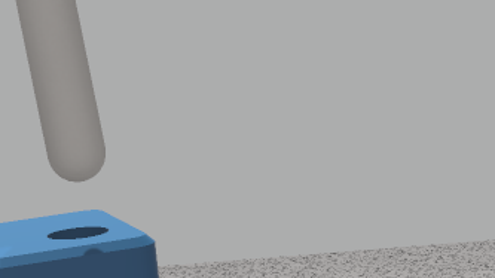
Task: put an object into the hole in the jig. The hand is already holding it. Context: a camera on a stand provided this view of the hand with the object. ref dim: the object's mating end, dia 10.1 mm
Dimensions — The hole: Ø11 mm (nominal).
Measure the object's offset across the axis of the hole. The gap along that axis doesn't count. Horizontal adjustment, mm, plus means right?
-2 mm

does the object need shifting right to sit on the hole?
no

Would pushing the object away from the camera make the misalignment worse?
No

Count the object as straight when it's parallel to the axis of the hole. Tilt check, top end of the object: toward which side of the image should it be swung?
Right

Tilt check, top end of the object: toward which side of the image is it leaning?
Left
